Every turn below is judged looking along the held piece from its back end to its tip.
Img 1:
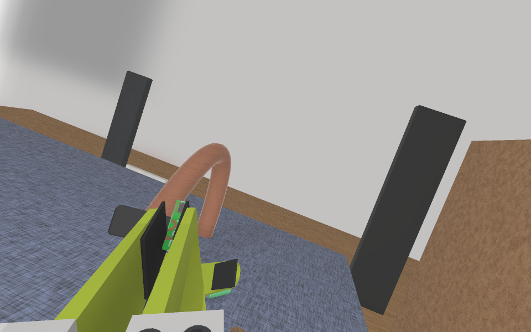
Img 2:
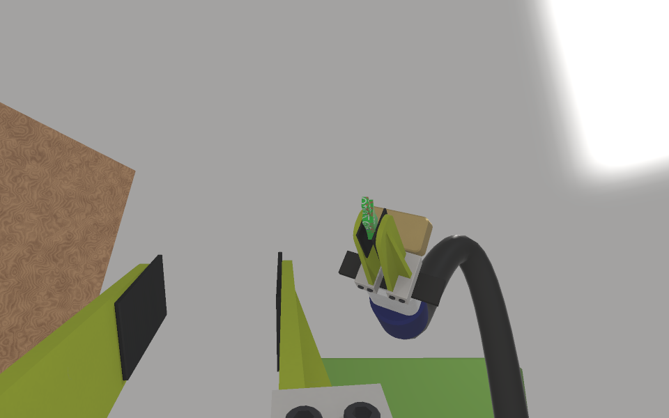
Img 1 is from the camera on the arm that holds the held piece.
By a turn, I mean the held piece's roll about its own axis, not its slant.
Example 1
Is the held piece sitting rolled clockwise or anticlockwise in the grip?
Clockwise
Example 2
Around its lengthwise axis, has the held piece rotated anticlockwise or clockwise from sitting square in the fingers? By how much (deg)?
19 degrees clockwise
